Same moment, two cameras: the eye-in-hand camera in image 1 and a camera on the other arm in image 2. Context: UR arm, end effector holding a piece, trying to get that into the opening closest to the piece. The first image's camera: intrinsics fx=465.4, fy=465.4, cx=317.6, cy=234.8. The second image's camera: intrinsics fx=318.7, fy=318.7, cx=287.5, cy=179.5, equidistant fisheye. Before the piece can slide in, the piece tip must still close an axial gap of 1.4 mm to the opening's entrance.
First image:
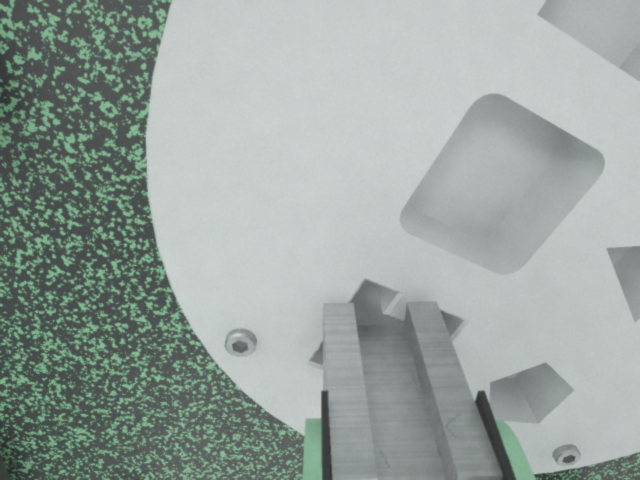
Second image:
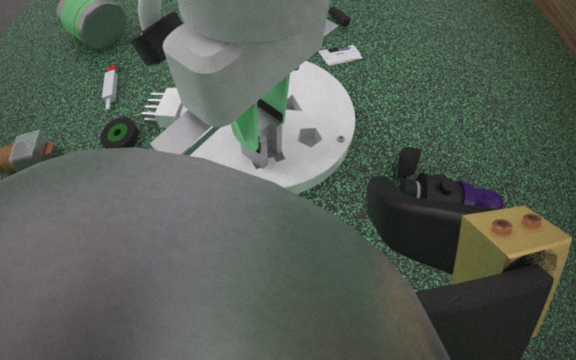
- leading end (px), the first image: (376, 344)
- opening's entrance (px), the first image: (386, 343)
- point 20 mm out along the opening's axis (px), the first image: (406, 428)
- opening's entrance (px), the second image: (265, 151)
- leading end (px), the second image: (261, 151)
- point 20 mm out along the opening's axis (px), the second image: (263, 135)
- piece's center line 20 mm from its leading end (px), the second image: (260, 136)
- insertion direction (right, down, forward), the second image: [-0.01, 0.49, 0.87]
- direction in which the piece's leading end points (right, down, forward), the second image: [-0.02, 0.46, 0.89]
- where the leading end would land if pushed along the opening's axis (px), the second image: (262, 152)
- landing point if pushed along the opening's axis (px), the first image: (375, 339)
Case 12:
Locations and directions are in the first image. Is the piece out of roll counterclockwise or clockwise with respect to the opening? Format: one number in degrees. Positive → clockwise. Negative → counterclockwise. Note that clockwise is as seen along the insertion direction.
-27.3
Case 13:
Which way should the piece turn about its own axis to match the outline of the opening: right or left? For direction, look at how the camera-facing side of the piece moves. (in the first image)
right
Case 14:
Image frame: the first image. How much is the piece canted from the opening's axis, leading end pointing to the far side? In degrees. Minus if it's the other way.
-1.2
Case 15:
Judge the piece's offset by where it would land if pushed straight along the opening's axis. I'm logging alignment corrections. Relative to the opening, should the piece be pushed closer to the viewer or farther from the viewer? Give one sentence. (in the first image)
It should be pushed farther from the viewer.
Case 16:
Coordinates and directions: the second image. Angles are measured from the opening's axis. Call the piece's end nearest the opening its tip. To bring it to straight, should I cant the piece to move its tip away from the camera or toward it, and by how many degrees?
Tip toward the camera, 1.6°
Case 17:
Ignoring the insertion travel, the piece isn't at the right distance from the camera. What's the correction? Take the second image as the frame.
Move it farther from the camera.
